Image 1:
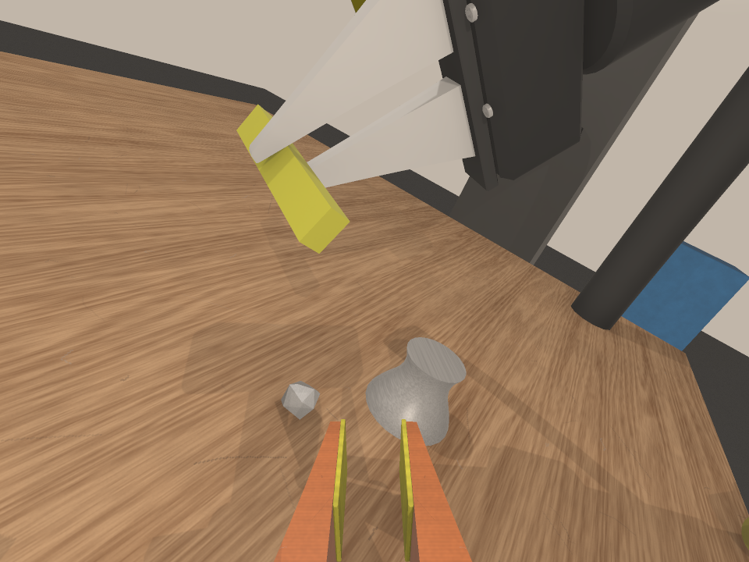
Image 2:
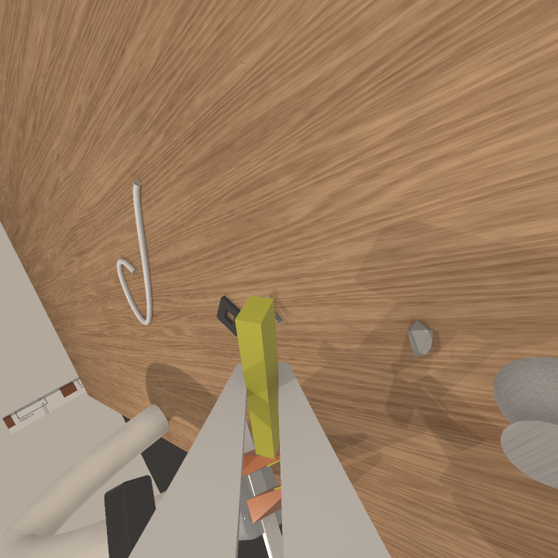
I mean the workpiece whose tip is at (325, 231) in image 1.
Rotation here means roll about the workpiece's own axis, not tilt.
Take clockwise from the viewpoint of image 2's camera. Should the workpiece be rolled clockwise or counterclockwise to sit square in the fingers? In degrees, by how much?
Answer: counterclockwise, 18°

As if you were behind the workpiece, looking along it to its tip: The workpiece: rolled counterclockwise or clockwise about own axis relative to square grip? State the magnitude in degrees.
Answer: clockwise, 18°

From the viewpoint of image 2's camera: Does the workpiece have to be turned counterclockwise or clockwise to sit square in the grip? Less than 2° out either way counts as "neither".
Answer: counterclockwise

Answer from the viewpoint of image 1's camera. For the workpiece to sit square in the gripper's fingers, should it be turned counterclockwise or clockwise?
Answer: clockwise
